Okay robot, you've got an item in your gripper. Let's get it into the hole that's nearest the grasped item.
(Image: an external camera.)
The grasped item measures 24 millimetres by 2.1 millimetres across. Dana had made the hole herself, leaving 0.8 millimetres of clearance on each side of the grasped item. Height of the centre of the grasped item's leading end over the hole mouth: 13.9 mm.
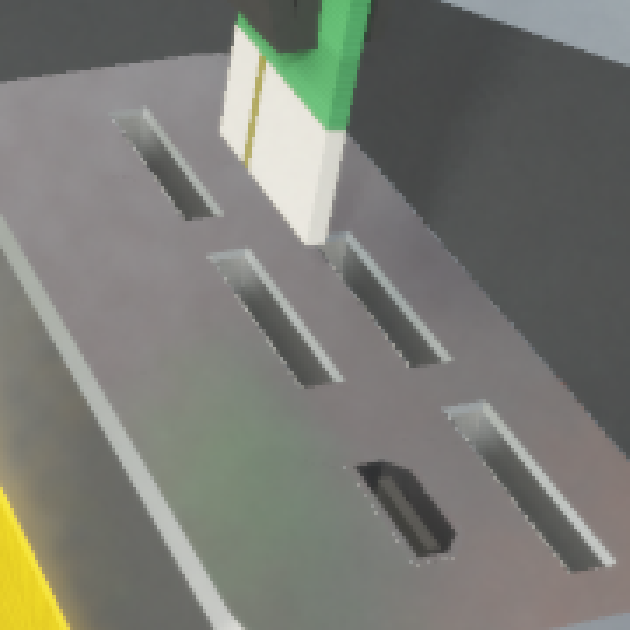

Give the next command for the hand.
Tilt the item's rear end 4° left, pivoting on its lower end. Shift the item 1.5 mm right and 3.6 mm to the near side. Then guide it straight in.
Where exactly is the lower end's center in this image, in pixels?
[270, 187]
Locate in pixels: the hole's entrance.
[273, 314]
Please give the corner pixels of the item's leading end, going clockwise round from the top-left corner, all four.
[220, 133], [237, 132], [324, 244], [306, 246]
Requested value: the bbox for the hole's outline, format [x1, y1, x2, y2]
[214, 251, 336, 383]
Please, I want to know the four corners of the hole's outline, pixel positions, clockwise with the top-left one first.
[214, 256], [245, 251], [336, 377], [304, 383]
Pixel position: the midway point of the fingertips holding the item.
[301, 17]
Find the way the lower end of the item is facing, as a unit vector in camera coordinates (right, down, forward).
[-0.09, 0.81, 0.58]
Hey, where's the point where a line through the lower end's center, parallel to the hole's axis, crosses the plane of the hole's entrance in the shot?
[261, 295]
